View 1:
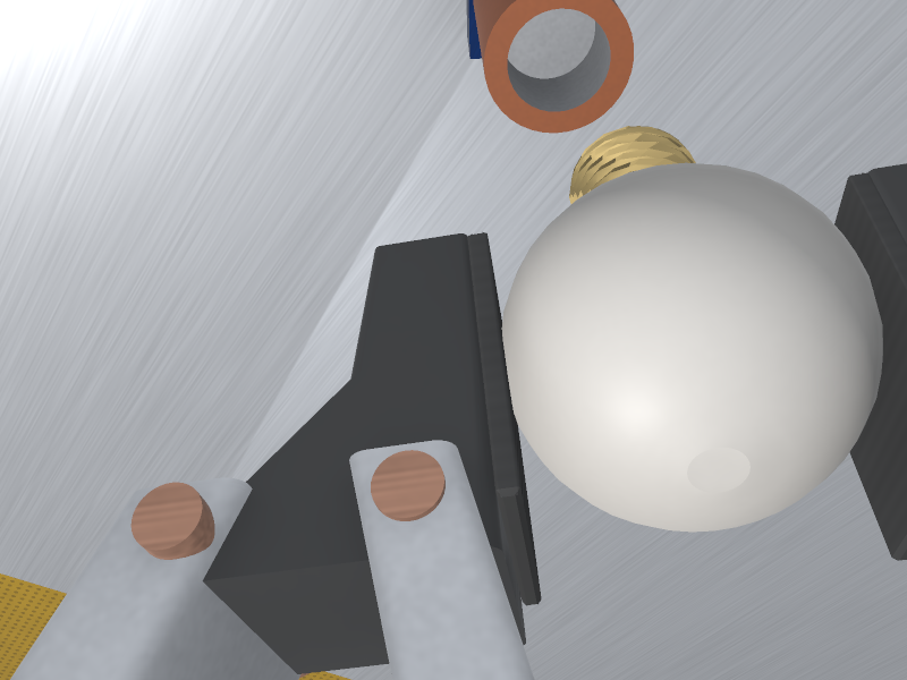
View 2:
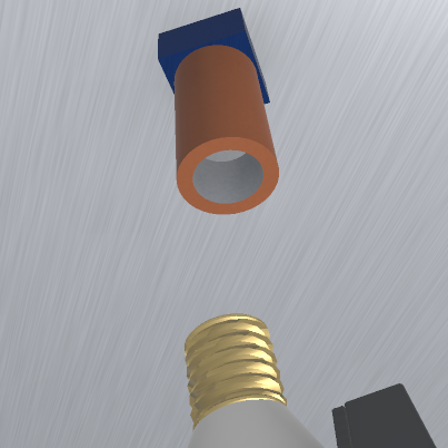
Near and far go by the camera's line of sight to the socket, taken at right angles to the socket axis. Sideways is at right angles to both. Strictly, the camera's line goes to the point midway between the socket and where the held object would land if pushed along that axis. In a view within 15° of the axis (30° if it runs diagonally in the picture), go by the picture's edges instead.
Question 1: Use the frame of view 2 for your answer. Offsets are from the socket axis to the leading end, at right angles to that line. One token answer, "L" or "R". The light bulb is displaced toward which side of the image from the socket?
L
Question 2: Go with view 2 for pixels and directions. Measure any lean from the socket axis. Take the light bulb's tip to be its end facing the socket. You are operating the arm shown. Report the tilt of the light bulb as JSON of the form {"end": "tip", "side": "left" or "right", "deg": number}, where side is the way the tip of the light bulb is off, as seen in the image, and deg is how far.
{"end": "tip", "side": "left", "deg": 4.4}
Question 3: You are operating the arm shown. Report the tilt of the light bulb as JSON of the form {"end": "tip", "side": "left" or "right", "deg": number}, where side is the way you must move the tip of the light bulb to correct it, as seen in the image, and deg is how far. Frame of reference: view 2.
{"end": "tip", "side": "right", "deg": 4.4}
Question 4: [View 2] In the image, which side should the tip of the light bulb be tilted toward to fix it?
Right
